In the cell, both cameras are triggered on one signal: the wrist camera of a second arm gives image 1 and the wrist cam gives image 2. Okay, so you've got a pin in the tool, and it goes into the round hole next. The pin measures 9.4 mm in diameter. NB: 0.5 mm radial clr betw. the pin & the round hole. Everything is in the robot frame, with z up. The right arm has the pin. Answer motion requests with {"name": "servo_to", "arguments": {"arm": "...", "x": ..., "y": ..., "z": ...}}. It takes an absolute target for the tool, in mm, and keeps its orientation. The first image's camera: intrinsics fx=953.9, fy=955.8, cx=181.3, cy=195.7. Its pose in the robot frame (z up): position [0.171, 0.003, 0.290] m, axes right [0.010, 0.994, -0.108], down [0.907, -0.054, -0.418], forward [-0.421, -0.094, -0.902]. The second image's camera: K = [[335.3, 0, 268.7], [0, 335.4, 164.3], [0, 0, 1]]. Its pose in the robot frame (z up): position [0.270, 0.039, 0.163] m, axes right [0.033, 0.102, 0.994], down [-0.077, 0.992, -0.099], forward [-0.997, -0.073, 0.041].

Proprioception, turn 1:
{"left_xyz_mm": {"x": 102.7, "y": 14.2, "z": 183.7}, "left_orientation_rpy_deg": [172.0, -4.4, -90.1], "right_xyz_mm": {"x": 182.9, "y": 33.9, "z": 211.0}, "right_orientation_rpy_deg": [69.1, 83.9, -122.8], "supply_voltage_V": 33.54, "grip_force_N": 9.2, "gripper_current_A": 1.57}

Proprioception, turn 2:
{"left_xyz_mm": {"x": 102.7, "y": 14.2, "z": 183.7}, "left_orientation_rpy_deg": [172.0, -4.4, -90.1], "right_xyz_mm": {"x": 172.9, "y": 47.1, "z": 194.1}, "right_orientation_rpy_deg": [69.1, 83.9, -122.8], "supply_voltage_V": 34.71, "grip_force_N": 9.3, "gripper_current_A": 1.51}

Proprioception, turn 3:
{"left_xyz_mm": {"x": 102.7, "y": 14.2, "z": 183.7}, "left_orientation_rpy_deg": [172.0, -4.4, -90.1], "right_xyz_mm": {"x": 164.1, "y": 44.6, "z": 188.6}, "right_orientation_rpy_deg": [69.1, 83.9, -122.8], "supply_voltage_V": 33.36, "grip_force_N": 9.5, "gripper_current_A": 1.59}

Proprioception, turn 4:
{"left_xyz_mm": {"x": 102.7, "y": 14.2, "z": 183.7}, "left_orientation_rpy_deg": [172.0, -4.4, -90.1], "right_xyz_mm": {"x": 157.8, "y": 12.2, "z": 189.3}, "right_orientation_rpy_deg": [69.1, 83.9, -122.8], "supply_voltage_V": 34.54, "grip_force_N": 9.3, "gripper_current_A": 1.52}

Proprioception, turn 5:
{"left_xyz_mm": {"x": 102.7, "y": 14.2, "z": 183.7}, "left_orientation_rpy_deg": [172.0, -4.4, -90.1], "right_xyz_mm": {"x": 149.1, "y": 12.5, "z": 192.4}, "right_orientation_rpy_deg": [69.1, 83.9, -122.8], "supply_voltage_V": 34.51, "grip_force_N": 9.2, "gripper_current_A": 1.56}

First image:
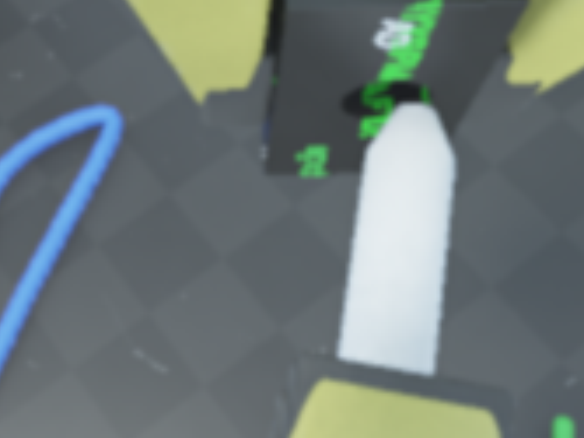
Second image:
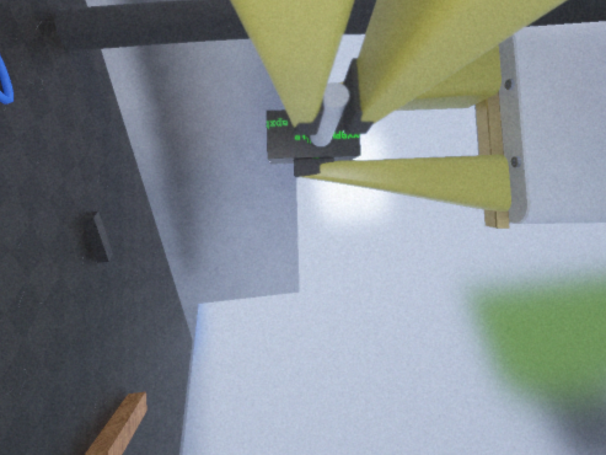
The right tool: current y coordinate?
12.5
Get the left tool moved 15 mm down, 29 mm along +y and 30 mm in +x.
{"name": "servo_to", "arguments": {"arm": "left", "x": 132.7, "y": 43.2, "z": 168.7}}
